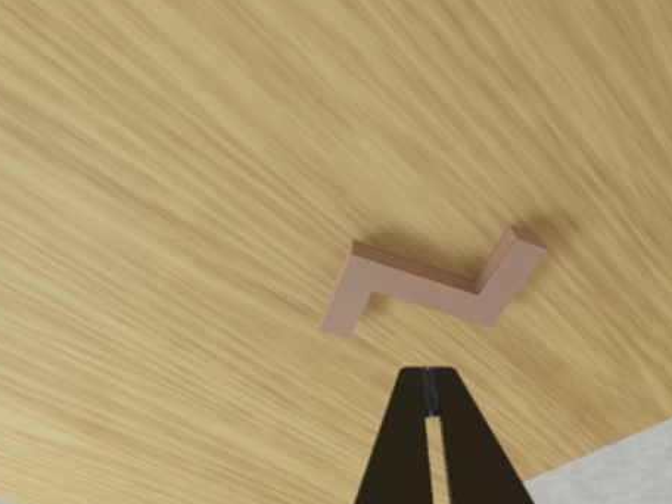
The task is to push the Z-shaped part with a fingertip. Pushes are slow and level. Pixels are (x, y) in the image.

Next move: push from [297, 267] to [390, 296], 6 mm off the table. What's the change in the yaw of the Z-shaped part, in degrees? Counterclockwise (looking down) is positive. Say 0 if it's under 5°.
12
